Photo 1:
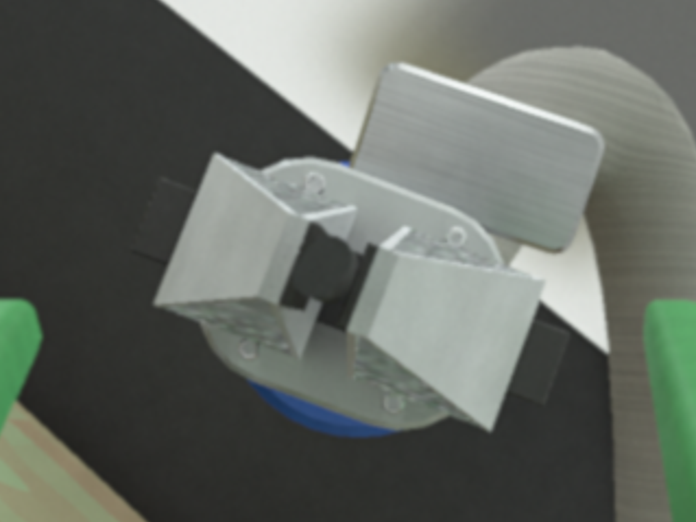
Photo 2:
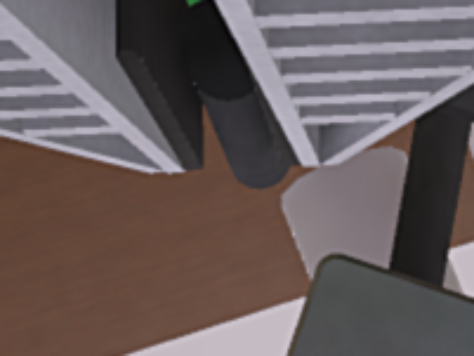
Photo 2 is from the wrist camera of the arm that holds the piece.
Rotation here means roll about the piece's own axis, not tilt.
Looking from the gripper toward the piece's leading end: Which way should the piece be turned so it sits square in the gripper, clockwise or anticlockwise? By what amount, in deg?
19 degrees clockwise
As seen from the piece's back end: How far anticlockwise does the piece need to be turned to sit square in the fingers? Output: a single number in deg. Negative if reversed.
-19
